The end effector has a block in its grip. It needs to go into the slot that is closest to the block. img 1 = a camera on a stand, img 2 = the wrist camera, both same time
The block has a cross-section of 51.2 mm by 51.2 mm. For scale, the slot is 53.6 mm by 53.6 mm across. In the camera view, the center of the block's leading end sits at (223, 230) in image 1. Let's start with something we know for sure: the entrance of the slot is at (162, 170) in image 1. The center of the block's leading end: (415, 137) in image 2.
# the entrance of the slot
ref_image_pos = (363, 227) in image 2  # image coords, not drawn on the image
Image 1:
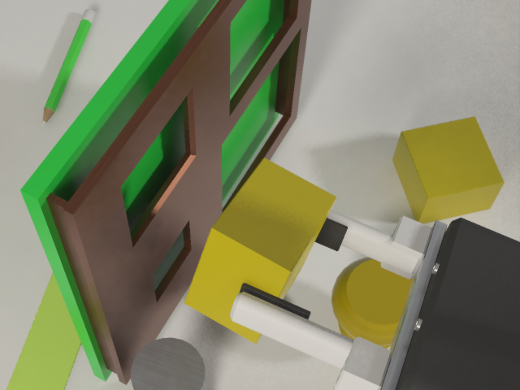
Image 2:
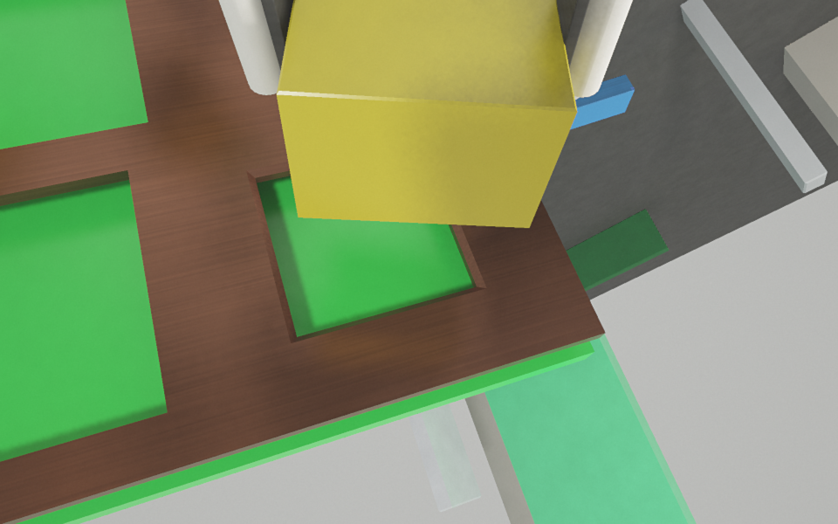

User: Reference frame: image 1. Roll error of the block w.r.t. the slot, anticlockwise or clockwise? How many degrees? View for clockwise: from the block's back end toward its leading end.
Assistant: Clockwise, 20°
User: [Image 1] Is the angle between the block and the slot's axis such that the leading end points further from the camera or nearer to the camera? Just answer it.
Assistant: Nearer
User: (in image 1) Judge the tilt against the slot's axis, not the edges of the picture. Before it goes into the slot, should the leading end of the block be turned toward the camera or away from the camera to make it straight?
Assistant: away
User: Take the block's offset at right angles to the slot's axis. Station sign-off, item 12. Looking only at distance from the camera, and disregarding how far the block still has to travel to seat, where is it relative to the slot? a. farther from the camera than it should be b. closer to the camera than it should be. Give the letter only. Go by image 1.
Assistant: b
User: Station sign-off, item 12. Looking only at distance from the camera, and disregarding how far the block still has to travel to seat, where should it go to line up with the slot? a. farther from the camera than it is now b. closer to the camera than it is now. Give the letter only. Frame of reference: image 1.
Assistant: a
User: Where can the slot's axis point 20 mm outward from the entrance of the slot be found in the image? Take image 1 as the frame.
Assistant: (200, 189)
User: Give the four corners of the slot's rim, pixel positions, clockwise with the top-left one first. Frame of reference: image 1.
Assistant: (190, 93), (194, 156), (135, 242), (123, 185)
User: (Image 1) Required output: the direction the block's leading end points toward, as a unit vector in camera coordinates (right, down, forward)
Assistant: [-0.87, -0.48, 0.12]
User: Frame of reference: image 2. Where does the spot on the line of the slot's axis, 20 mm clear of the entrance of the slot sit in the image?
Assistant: (365, 191)
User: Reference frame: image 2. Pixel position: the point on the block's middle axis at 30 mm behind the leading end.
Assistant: (426, 33)
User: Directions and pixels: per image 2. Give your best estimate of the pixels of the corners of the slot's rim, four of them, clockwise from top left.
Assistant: (254, 174), (419, 139), (478, 284), (296, 334)
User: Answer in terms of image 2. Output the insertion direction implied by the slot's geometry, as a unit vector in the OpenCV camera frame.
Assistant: [-0.11, 0.43, 0.89]
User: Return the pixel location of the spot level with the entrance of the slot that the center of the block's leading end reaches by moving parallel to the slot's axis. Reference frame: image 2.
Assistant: (402, 217)
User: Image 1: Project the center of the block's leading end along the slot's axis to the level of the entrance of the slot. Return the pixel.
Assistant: (147, 191)
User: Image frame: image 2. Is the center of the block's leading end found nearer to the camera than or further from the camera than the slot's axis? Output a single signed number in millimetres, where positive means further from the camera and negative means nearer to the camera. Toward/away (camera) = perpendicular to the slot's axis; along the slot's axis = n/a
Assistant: 5
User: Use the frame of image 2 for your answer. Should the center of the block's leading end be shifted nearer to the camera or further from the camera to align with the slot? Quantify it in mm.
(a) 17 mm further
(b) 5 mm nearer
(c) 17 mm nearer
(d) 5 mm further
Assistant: b
